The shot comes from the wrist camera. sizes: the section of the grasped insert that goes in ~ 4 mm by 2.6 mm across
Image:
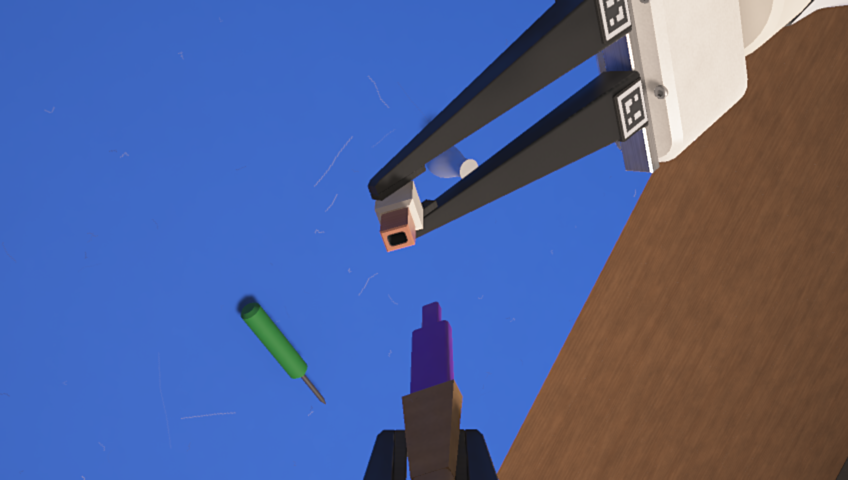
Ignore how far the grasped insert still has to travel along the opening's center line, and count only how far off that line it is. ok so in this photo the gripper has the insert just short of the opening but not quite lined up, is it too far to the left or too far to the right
too far to the right
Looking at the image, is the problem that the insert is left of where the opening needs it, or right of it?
It's right of it.
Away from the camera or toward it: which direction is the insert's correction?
Toward the camera.
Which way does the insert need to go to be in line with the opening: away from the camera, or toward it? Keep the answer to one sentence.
It needs to go toward the camera.
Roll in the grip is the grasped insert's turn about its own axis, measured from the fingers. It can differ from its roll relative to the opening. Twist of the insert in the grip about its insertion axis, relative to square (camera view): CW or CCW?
CCW
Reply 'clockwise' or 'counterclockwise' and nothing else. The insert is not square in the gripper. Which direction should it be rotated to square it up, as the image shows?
clockwise
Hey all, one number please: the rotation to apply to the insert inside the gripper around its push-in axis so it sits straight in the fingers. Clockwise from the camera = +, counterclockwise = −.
22°
